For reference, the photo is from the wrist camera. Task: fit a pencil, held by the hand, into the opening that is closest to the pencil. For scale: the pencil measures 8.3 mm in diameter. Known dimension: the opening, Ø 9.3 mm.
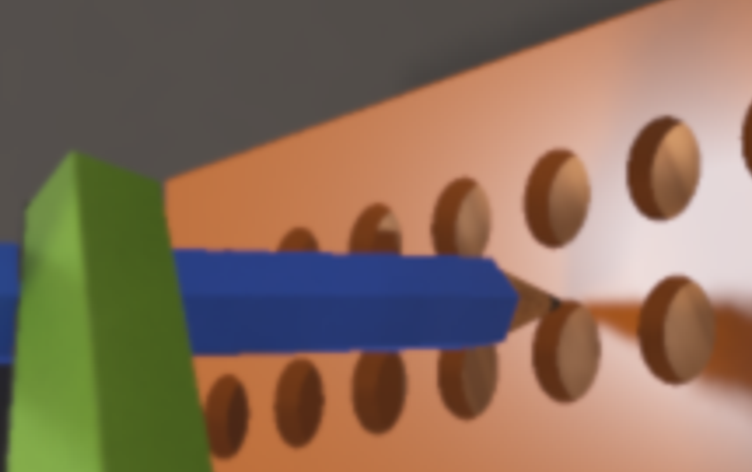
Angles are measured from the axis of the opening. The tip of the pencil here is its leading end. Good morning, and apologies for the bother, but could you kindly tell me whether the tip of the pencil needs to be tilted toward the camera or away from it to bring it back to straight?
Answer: Toward
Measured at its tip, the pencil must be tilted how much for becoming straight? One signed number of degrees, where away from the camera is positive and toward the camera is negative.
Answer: -20°
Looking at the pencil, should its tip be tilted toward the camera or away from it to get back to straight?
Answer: toward
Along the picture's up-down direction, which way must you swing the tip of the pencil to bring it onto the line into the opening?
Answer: Downward
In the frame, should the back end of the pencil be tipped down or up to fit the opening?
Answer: up
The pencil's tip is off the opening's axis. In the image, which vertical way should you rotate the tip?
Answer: Down
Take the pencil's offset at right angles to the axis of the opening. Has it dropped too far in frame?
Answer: No
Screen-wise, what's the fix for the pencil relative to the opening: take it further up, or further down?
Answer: Take it further down on the screen.
